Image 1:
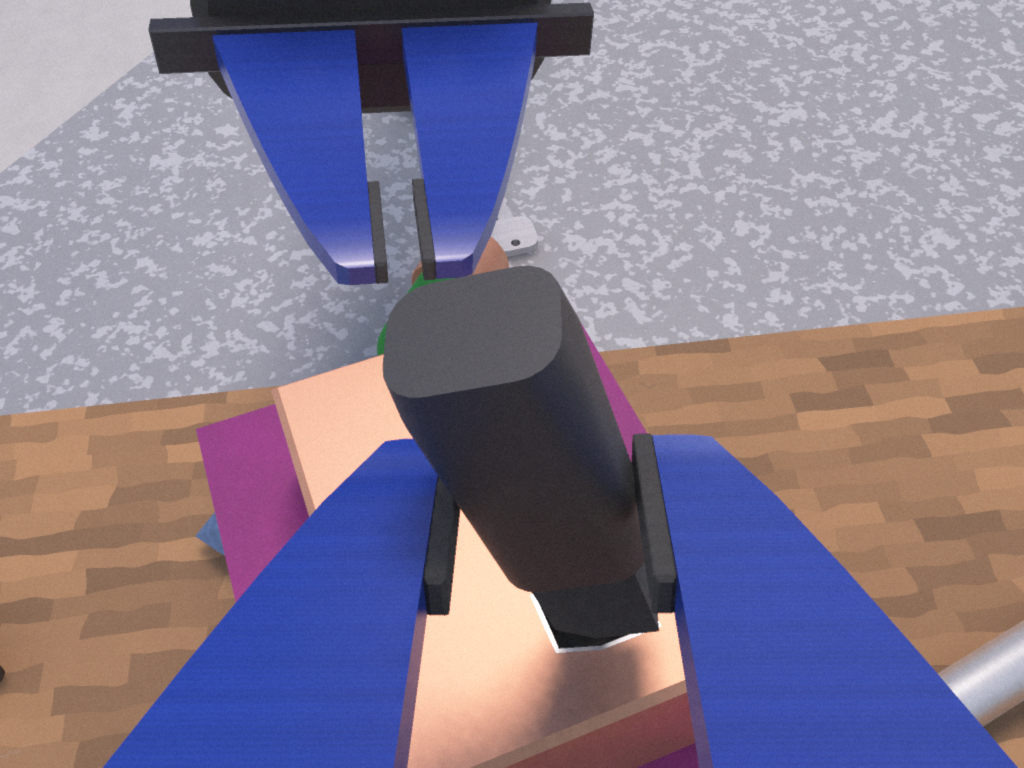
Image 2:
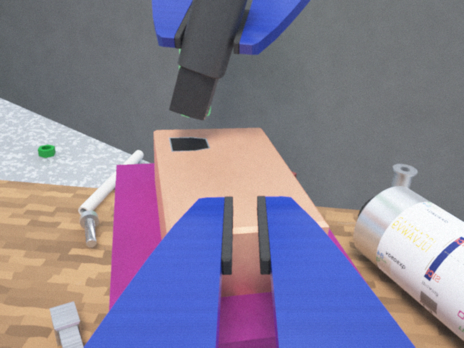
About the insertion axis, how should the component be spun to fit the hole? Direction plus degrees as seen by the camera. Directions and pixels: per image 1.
CCW 22°

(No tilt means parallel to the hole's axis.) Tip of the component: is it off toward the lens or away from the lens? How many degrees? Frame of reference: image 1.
Away from the lens, 4°

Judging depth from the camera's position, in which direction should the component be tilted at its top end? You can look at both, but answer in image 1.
Away from the camera's position

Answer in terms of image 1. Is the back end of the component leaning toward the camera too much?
Yes

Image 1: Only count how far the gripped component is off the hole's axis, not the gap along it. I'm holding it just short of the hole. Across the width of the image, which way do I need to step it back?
To the left.

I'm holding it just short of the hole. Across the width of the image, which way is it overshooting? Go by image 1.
To the right.

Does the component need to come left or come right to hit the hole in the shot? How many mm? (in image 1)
Left, 1.7 mm

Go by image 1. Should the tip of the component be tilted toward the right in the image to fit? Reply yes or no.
no

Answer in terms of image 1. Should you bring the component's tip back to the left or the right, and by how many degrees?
The left, 13°

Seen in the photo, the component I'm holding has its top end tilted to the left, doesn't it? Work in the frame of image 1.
Yes

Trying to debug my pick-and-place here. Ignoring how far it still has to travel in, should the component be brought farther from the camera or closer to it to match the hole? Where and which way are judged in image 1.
Farther

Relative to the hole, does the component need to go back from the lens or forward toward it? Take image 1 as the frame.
Back from the lens, 4.4 mm.

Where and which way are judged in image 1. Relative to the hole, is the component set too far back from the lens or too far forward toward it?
Too far forward toward the lens, 4.4 mm.
